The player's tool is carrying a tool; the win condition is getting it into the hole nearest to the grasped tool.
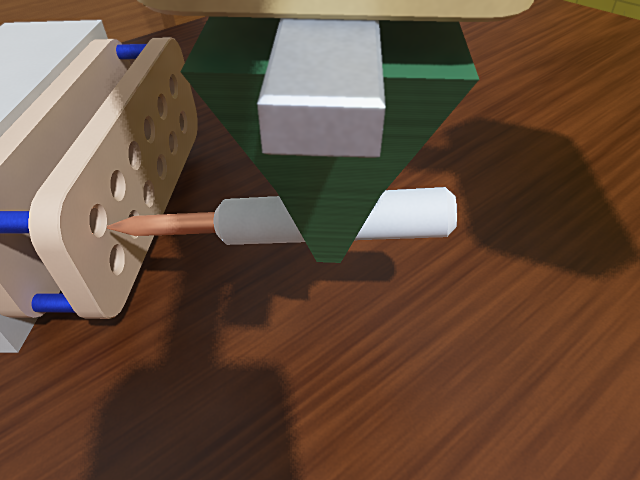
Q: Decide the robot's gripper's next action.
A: Tilt the tool's rear end 2° toward the bottom of the picture and 7° further from the camera, pivoting on its tip. Shift the tool 2 mm toward the top of the picture and 2 mm nearer to the camera. Then push it straight in.
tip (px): (107, 227)
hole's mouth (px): (98, 220)
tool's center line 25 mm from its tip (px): (200, 223)
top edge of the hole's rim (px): (98, 207)
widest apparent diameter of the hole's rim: 26 px
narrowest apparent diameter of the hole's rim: 13 px
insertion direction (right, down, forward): [-1.00, 0.00, 0.07]
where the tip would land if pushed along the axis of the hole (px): (102, 227)
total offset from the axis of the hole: 3 mm
